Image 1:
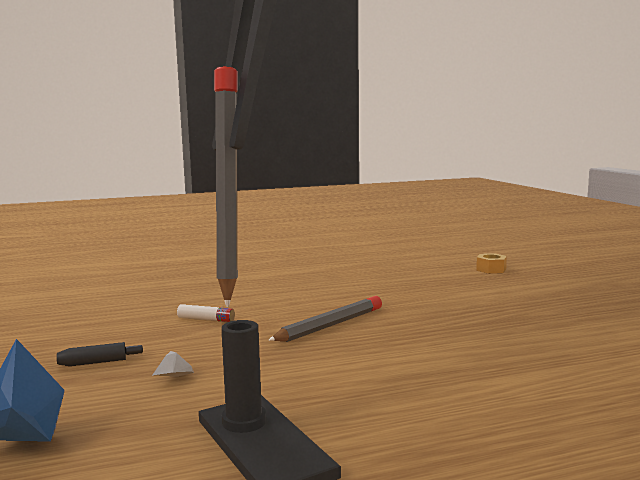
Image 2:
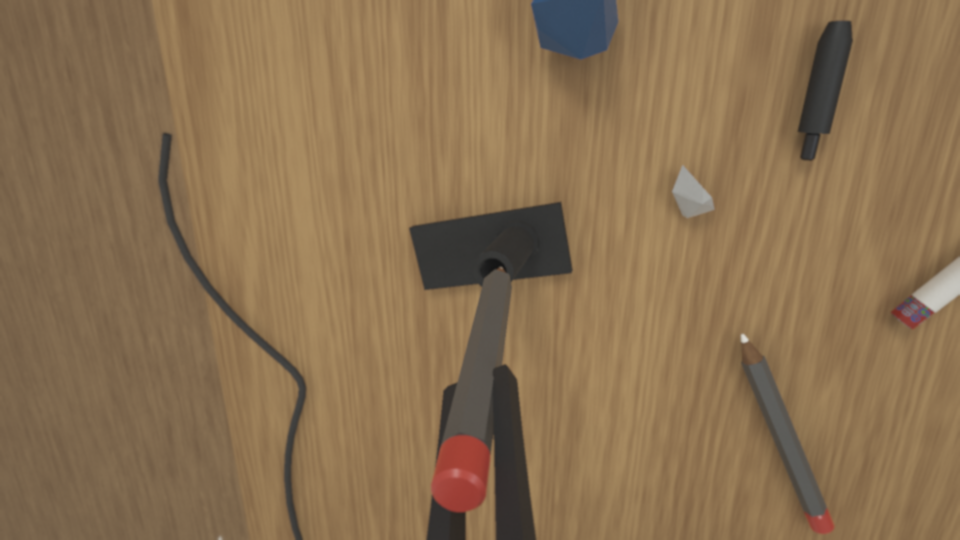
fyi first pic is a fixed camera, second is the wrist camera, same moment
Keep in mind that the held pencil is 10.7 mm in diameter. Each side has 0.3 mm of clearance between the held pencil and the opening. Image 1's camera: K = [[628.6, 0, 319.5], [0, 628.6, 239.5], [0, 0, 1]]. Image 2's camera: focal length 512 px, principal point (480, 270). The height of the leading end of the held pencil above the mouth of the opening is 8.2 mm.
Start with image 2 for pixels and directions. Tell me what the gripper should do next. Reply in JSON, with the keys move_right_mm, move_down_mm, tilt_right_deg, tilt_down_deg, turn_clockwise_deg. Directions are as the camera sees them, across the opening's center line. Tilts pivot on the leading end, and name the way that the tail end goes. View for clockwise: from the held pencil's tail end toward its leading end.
{"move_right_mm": -5.4, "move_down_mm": 4.6, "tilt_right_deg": -10, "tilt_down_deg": -4, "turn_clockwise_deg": 0}
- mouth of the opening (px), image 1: (239, 325)
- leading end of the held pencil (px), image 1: (227, 306)
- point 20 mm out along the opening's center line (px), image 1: (237, 285)
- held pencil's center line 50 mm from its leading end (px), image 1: (226, 202)
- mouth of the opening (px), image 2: (492, 271)
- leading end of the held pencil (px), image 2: (500, 268)
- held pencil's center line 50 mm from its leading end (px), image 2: (488, 331)
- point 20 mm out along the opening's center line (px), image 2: (479, 288)
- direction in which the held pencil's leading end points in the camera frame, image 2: [0.11, -0.38, 0.92]
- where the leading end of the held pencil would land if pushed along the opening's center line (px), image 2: (505, 262)
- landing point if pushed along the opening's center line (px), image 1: (228, 323)
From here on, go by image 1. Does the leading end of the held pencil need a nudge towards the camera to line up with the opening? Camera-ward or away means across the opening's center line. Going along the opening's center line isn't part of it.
yes
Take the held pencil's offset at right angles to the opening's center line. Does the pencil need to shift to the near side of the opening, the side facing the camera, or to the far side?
near
